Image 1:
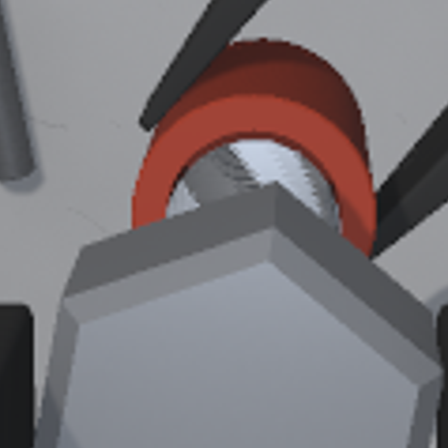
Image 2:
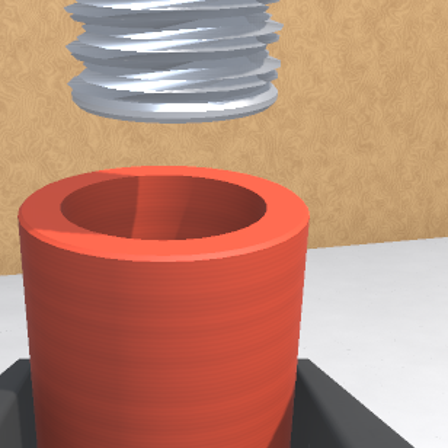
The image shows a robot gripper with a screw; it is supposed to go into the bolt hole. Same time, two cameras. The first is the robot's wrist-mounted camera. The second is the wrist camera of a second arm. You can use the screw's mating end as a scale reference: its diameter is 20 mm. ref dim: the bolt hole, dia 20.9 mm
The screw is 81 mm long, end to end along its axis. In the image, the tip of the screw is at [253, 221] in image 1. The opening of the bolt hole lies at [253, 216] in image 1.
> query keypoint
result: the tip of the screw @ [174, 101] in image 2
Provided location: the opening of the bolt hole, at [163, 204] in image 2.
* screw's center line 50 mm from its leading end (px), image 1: [241, 342]
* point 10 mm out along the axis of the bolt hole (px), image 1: [251, 235]
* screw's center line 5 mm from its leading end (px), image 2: [174, 44]
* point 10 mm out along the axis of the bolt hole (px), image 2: [163, 102]
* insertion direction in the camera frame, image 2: [0.00, 0.87, 0.50]
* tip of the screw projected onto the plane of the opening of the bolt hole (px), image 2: [173, 209]
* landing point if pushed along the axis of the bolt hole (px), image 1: [255, 201]

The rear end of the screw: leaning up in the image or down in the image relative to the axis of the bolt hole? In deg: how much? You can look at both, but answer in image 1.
0°

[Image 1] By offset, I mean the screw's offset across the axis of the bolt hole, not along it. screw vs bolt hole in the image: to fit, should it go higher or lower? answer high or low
low

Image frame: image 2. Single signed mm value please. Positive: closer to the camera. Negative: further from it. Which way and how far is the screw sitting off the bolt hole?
1.5

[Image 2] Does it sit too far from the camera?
No.
